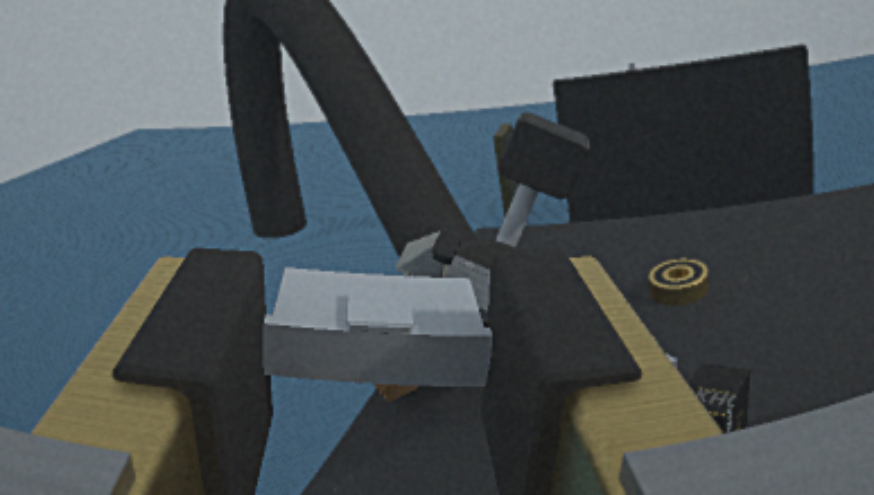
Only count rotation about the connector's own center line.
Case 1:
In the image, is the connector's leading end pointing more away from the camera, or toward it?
Away
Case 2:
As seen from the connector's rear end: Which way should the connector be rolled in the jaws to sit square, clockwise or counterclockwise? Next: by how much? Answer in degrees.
Counterclockwise, 4°
